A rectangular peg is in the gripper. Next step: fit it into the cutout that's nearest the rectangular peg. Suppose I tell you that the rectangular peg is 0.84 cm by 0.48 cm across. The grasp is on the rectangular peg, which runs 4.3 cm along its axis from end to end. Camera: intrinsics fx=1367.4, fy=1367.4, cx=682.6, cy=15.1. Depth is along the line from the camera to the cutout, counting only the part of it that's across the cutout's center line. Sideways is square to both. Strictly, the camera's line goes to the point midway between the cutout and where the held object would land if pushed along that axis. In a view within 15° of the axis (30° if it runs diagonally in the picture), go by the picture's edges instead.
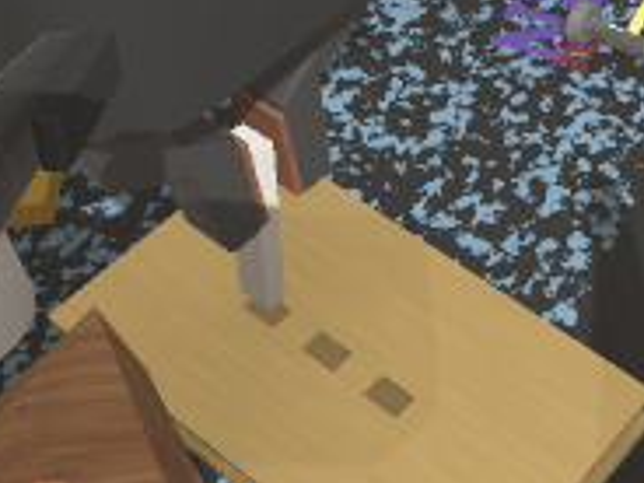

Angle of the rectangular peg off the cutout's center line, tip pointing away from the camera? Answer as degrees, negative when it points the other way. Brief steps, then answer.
If it were straight, the rectangular peg would be seen about 37° from end-on
It's seen about 44° from end-on
Its tail end leans 44 - 37 = 7° further from the camera, so its tip points nearer to the camera
So: -7
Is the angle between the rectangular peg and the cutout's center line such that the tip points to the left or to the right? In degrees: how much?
Left, 8°
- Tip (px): (263, 294)
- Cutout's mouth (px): (267, 308)
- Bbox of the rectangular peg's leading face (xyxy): [240, 278, 285, 310]
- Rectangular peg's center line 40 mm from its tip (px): (249, 150)
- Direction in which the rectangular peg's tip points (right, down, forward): [-0.11, 0.82, 0.56]
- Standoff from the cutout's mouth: 4.3 mm
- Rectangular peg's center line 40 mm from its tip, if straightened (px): (224, 174)
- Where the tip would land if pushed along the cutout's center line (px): (266, 305)
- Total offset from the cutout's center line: 0.7 mm
